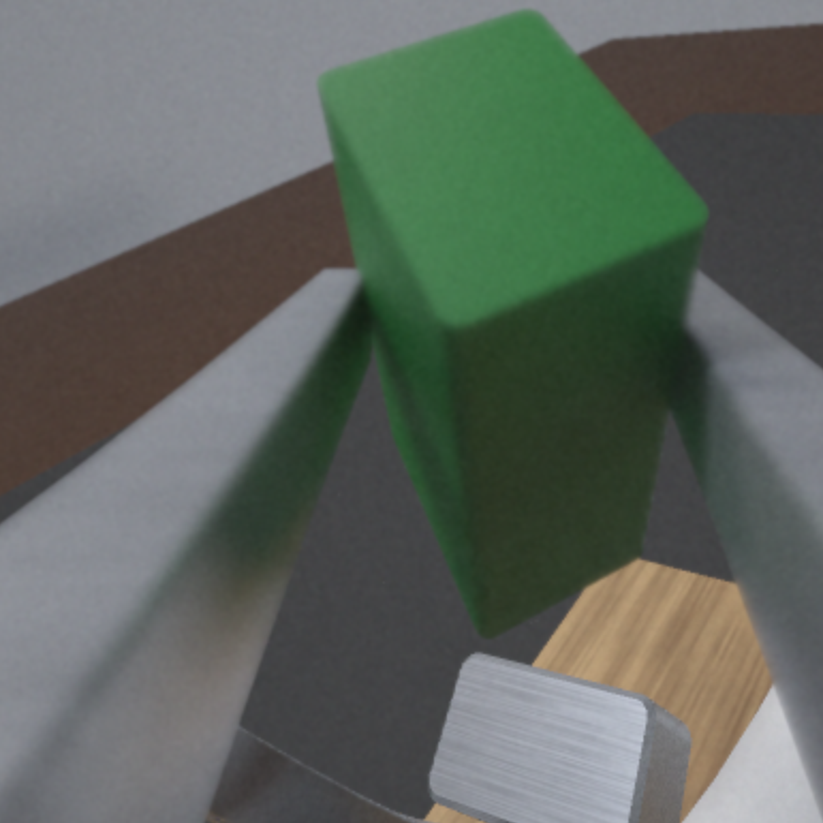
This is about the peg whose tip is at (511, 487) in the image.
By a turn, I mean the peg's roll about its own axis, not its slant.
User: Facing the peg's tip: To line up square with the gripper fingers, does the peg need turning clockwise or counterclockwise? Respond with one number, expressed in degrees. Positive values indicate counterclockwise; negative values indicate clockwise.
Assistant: +26
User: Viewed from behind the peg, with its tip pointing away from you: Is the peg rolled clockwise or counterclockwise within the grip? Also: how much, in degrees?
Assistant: counterclockwise, 26°
